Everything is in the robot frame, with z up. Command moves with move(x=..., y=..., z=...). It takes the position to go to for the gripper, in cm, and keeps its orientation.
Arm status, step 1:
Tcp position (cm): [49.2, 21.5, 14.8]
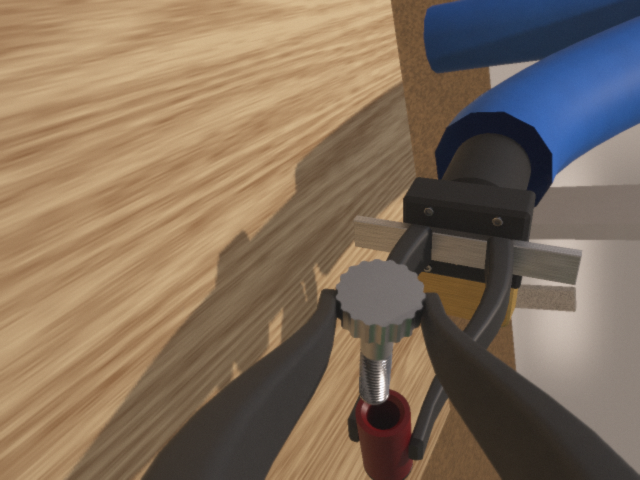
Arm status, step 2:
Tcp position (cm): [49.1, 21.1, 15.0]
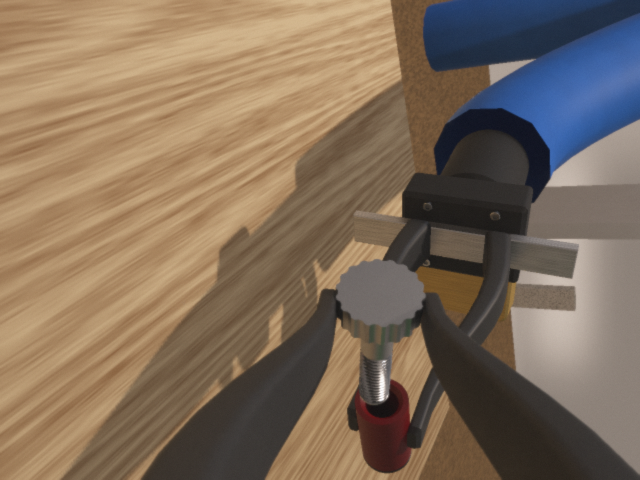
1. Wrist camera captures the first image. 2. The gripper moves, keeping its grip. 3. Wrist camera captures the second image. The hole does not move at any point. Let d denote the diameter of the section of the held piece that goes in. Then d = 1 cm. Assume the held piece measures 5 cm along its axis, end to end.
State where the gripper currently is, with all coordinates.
[49.1, 21.1, 15.0]

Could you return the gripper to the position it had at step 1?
move(x=49.2, y=21.5, z=14.8)
